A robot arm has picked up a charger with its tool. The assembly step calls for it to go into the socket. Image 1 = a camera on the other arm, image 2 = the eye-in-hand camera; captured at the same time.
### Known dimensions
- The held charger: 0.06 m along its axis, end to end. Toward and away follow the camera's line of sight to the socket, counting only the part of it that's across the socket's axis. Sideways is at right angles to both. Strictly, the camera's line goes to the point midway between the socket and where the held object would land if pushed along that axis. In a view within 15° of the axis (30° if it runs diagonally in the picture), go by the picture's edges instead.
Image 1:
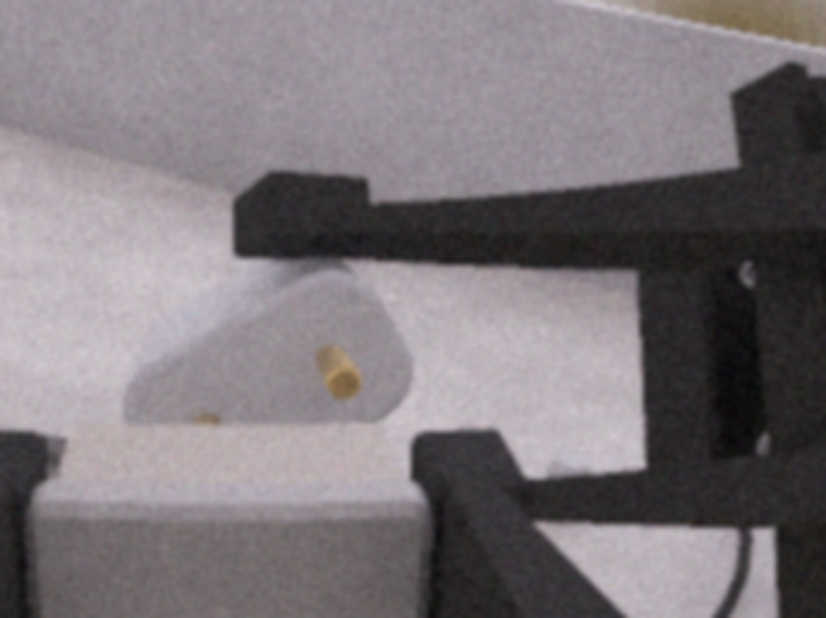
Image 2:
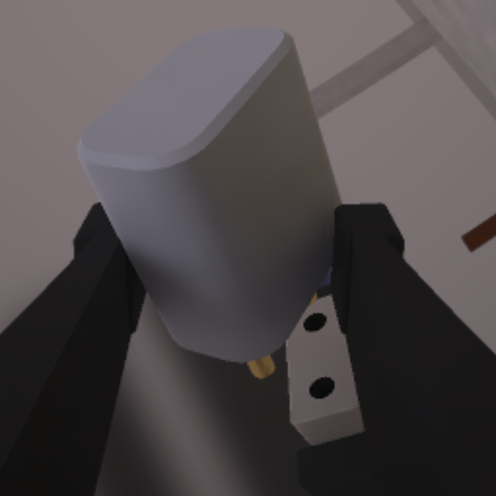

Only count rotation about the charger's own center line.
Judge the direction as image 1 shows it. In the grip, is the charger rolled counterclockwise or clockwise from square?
Counterclockwise
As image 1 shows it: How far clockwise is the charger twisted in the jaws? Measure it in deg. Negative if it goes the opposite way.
-30
